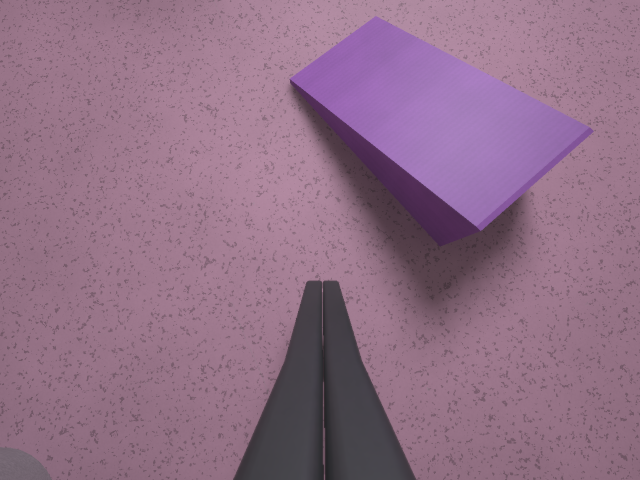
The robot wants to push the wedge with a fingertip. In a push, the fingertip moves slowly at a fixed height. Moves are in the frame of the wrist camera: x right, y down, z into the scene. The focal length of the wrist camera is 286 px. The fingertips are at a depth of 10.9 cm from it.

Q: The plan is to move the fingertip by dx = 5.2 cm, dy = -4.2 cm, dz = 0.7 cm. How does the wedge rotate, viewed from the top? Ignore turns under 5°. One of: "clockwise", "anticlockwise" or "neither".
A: anticlockwise

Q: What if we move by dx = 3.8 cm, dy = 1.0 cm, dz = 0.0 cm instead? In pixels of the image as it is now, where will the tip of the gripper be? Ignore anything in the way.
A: (422, 311)

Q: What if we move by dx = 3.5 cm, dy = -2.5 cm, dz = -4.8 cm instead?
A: (489, 200)

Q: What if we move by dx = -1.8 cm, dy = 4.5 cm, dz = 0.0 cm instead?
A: (275, 402)

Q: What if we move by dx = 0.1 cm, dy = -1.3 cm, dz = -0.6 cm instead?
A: (324, 251)

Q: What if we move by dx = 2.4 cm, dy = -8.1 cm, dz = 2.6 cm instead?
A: (372, 103)

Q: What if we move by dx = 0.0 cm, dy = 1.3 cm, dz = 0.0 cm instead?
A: (322, 318)
